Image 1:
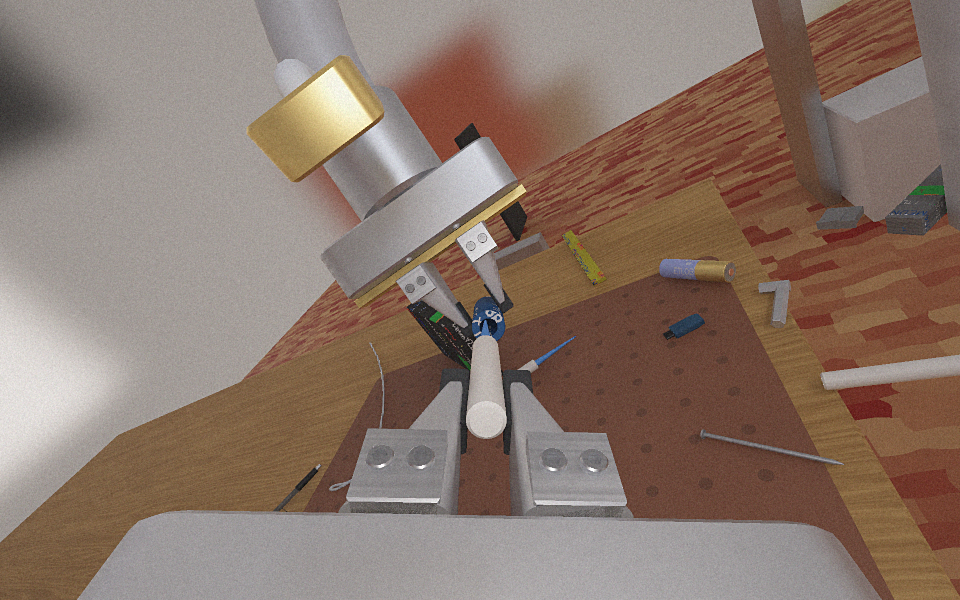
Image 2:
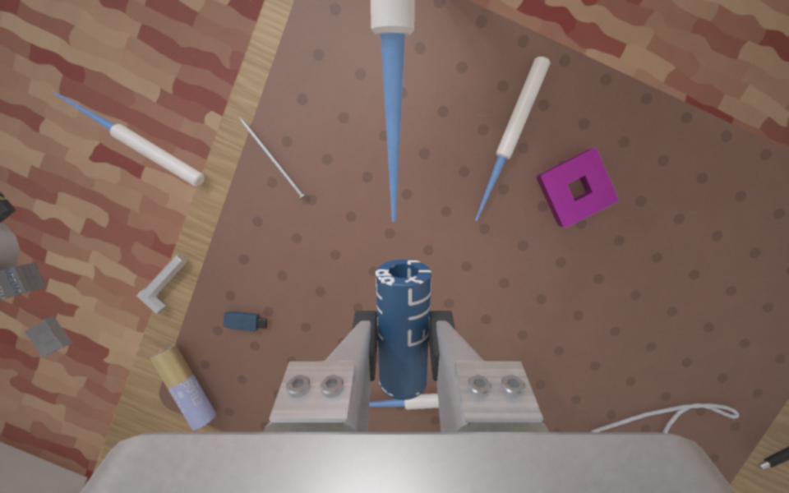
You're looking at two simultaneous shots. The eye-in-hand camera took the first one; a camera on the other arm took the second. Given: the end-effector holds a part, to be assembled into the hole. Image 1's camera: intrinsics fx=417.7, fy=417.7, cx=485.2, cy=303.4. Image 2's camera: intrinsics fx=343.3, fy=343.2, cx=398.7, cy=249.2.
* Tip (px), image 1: [485, 321]
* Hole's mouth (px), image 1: [488, 327]
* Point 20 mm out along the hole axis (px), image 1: [488, 336]
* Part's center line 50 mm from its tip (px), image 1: [485, 348]
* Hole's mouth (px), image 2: [403, 270]
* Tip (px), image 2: [394, 220]
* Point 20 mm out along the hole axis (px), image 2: [404, 215]
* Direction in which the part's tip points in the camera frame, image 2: [0.00, 0.91, 0.41]
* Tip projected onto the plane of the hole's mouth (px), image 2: [394, 282]
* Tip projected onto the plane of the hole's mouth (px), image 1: [485, 313]
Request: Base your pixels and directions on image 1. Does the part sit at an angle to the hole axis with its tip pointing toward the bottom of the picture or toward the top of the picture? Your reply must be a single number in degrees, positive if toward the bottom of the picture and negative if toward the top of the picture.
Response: 0.0
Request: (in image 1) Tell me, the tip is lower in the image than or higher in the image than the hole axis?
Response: Higher
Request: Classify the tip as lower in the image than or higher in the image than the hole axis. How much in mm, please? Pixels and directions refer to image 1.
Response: Higher, 8.2 mm
